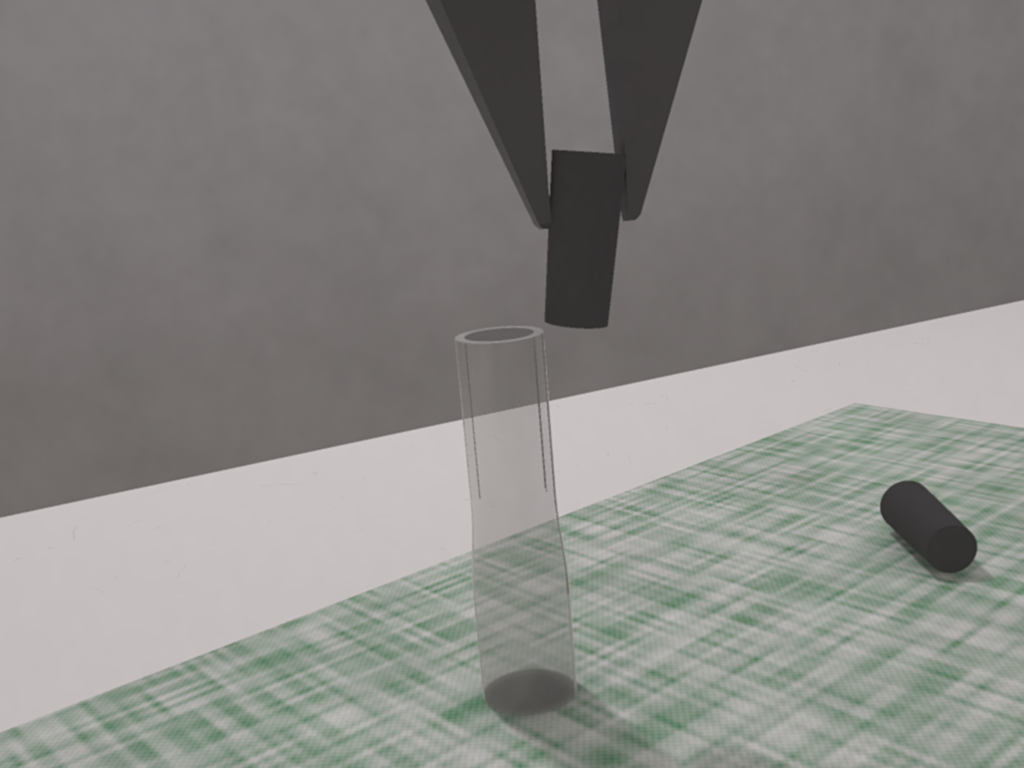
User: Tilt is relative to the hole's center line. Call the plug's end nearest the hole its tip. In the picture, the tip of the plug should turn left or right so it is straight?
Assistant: right

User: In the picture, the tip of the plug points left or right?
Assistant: left

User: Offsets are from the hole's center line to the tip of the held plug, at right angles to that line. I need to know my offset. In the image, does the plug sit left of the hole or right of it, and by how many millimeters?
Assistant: Right of it, 18.9 mm
